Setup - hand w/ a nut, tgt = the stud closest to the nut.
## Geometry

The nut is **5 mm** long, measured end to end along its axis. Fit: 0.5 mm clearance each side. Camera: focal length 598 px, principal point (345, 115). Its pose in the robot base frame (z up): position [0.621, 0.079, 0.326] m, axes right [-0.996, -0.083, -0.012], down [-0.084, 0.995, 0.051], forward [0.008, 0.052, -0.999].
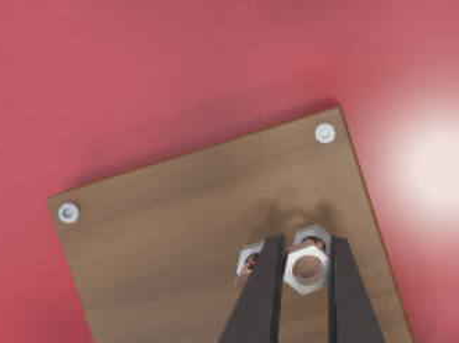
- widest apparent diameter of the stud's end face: 26 px
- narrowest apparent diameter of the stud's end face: 25 px
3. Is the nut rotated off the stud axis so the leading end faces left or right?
left
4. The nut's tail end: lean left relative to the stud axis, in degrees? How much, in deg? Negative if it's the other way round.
-12.5
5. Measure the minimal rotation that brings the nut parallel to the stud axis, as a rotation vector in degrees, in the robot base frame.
[0, 13, 0]
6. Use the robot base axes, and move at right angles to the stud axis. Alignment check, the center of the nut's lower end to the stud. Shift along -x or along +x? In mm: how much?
-x, 0.8 mm
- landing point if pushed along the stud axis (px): (305, 261)
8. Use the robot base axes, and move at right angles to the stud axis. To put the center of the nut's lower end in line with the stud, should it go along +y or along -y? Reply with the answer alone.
+y
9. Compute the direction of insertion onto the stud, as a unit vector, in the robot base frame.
[0.00, 0.00, -1.00]
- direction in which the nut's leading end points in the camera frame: [-0.21, -0.07, 0.98]
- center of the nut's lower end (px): (304, 262)
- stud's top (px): (308, 266)
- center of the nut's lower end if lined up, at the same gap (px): (307, 267)
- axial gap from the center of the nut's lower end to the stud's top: 1.2 mm
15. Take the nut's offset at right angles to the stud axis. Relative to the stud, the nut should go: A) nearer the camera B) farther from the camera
B
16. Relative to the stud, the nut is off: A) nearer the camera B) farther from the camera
A
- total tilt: 12.6 degrees
